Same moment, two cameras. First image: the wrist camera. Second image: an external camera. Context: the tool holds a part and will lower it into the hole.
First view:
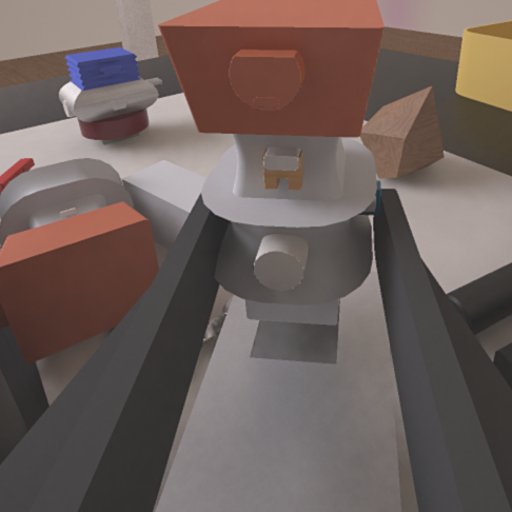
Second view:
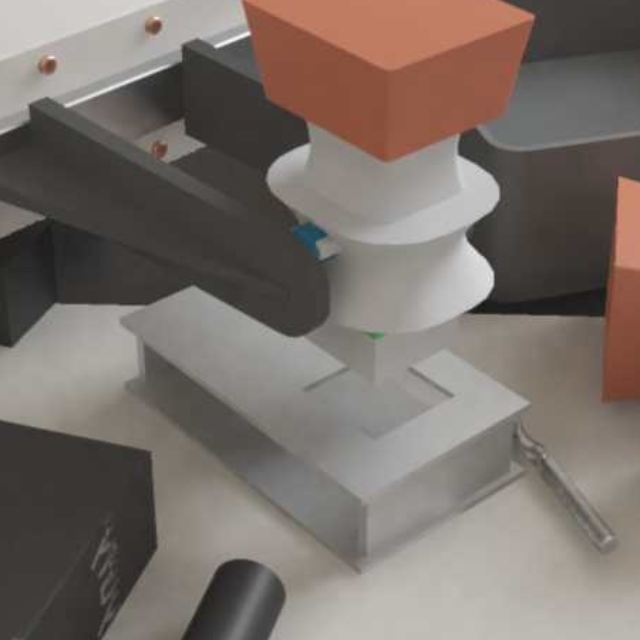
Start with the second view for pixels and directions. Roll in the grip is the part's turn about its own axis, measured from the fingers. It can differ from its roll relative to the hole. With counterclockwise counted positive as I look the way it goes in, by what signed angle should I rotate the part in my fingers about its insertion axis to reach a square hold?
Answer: 5°
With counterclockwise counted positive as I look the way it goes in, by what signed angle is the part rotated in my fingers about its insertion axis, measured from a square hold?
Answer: -5°
